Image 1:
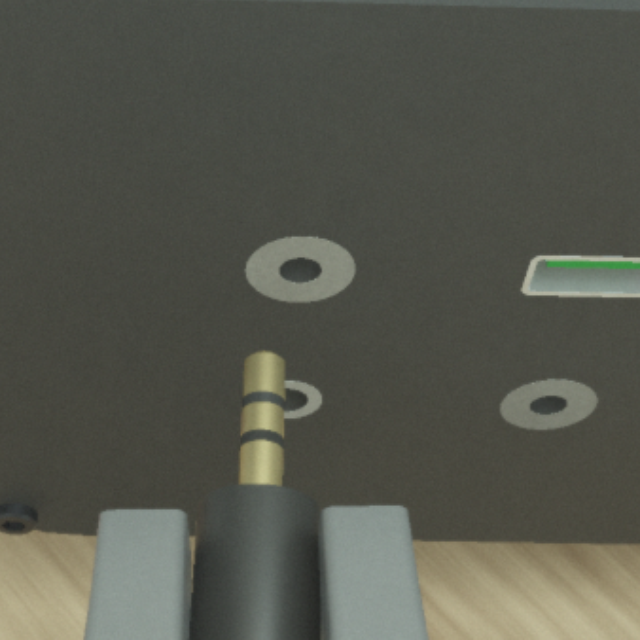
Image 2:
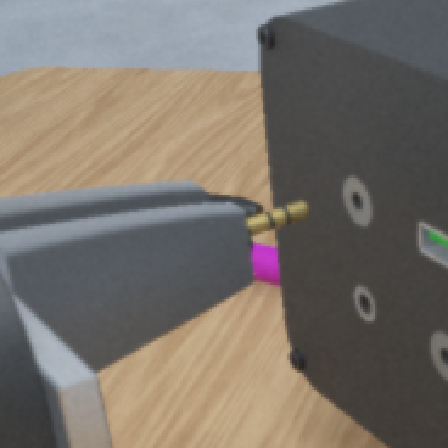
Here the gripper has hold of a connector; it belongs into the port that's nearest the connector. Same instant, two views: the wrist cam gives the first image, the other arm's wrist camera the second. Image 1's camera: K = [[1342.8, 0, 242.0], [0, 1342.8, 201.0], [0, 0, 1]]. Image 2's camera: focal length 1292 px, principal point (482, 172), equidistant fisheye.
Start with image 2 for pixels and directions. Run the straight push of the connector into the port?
Not yet. Swing the connector's back end 3° toward the camera, pivoting on its tip. Shift the connector 2 mm down in the image and 3 mm toward the camera. Then guide it straight in.

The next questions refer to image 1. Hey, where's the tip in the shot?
(264, 358)

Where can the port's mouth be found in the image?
(300, 270)

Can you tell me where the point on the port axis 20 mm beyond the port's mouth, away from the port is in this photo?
(306, 470)

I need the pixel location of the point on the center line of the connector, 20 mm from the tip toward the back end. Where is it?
(256, 584)

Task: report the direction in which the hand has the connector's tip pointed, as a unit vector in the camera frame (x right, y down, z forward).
[0.04, -0.79, 0.61]

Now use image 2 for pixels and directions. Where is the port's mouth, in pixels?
(357, 201)

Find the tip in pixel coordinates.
(306, 208)

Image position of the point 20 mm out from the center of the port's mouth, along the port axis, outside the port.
(267, 230)

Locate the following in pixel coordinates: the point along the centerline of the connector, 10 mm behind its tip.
(259, 224)

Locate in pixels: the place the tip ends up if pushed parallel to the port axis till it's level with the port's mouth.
(348, 195)

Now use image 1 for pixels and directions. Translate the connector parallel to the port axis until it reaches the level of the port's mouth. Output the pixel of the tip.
(264, 268)

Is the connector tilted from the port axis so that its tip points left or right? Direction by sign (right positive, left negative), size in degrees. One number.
2

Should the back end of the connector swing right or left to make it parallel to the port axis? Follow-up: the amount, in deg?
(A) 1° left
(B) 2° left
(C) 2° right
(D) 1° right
C
